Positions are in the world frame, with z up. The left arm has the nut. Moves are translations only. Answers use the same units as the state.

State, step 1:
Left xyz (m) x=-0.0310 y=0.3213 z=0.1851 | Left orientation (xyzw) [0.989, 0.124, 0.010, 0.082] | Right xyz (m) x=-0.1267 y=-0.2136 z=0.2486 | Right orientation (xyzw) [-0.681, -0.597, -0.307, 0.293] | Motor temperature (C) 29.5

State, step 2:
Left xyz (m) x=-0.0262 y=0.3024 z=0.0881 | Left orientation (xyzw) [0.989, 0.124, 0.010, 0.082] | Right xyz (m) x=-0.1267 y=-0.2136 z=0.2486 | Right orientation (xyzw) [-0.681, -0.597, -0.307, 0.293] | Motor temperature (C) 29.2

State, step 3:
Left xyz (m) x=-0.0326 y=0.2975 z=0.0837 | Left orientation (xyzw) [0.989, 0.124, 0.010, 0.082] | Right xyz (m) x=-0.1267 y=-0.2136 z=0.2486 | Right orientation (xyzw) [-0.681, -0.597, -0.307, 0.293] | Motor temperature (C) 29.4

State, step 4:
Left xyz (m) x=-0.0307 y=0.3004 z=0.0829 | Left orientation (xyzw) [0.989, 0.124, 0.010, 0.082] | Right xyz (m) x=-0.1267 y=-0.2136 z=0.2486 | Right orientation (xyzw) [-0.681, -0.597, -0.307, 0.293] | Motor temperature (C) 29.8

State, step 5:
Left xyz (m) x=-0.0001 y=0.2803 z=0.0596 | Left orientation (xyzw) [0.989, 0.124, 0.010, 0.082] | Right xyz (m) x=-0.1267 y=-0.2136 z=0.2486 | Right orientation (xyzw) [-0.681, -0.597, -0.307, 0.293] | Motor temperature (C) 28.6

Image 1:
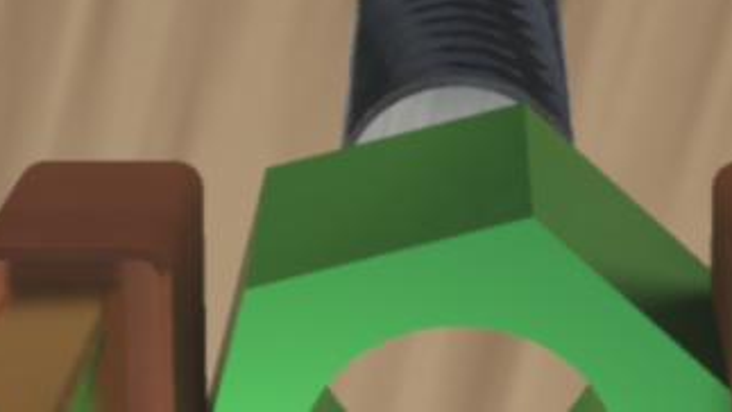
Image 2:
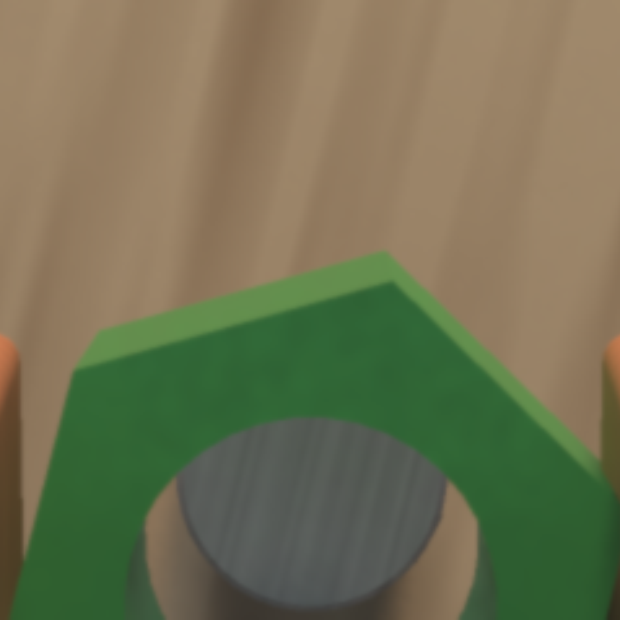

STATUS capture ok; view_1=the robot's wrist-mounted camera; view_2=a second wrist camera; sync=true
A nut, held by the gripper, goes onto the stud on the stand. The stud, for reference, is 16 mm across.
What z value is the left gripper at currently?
0.0596 m
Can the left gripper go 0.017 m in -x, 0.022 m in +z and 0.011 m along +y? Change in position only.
x=-0.0170 y=0.0110 z=0.0220
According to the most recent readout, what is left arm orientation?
[0.989, 0.124, 0.010, 0.082]
